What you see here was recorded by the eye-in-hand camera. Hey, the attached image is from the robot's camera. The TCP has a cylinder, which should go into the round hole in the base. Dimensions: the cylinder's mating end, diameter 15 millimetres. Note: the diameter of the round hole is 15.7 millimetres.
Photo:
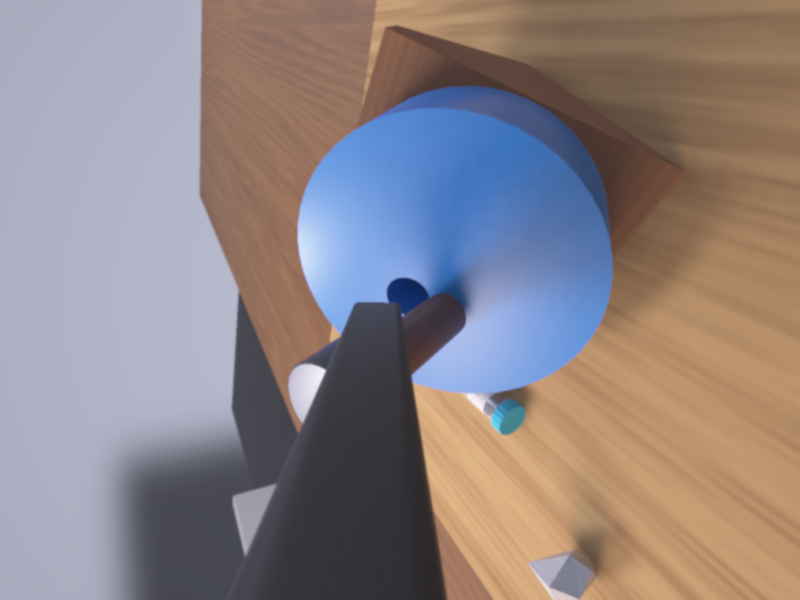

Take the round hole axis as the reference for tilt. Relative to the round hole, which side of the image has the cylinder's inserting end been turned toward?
Right
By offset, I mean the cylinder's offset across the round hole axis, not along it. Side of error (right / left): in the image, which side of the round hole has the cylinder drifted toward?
Right
